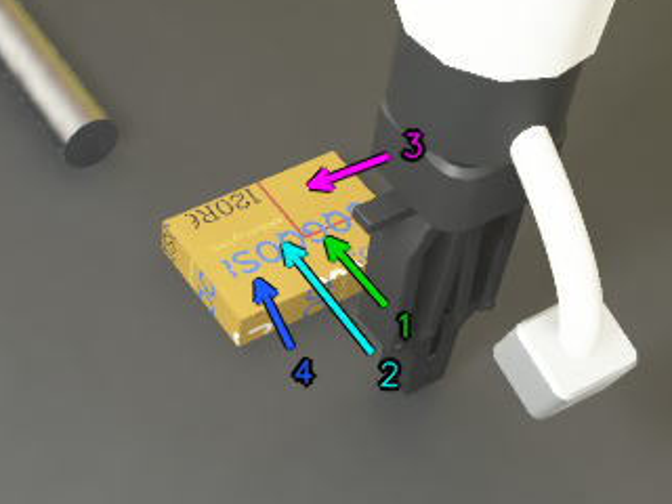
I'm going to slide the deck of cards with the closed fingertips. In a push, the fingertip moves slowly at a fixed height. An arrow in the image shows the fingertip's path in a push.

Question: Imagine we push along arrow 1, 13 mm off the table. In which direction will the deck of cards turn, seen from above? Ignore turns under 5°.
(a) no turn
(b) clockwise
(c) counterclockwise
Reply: c
